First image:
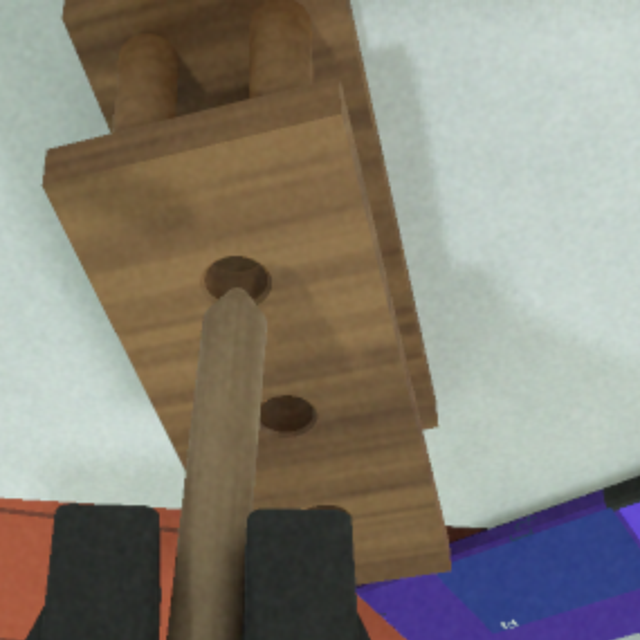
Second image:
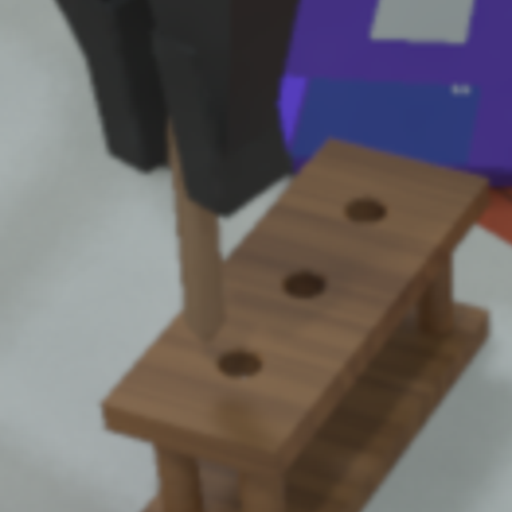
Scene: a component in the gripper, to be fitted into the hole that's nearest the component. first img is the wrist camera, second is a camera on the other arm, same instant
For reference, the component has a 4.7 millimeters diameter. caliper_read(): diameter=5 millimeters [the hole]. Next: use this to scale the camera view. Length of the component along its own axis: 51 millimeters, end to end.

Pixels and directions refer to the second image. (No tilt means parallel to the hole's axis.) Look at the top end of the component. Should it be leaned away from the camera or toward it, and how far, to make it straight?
Away from the camera, 3 degrees

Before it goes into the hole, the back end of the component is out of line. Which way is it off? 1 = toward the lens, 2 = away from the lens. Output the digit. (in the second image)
1

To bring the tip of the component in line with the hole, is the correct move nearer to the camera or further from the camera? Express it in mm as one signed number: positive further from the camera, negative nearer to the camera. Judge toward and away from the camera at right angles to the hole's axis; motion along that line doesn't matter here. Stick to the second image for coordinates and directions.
+3

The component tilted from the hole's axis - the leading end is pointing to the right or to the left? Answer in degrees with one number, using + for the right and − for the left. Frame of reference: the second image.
-2
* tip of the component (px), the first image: (237, 295)
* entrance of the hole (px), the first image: (236, 283)
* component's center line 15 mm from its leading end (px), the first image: (222, 454)
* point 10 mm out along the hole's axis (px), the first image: (235, 379)
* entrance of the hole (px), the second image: (240, 362)
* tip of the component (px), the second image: (206, 338)
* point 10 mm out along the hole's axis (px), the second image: (232, 290)
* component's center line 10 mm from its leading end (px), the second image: (200, 265)
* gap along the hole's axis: 6 mm
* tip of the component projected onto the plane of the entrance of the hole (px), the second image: (211, 381)
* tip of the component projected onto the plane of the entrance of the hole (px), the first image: (238, 238)

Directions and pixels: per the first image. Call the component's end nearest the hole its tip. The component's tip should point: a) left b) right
a

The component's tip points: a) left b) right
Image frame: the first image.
b
